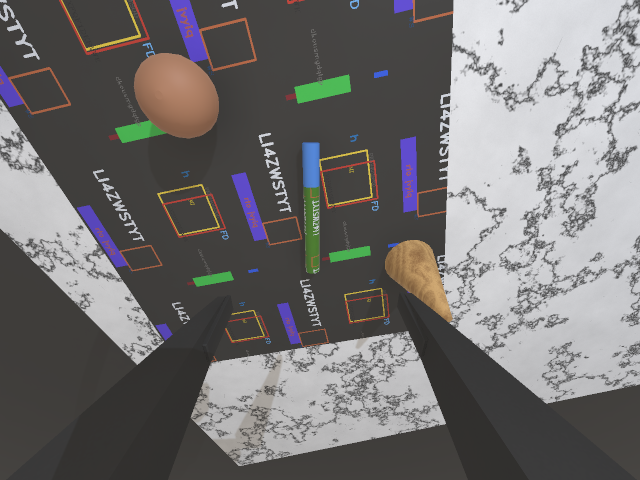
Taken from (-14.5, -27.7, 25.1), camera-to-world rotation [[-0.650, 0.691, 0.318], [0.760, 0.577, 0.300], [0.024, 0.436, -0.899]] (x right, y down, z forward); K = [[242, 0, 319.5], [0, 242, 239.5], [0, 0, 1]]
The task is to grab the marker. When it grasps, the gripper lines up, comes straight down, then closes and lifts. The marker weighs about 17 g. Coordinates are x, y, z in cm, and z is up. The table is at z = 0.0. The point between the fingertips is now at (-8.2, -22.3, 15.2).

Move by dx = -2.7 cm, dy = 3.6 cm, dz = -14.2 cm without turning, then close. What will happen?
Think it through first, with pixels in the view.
Open fingertips: (316, 213) and (397, 212)
Their height above the table: 0.9 cm
Way in: a finger hits the marker at (311, 211).
Answer: A finger hits the marker on the way in.

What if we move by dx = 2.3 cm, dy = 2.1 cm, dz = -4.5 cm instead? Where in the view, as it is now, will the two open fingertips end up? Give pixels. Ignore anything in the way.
(259, 294) and (374, 292)

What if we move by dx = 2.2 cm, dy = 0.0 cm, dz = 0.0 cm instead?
(210, 326) and (367, 323)
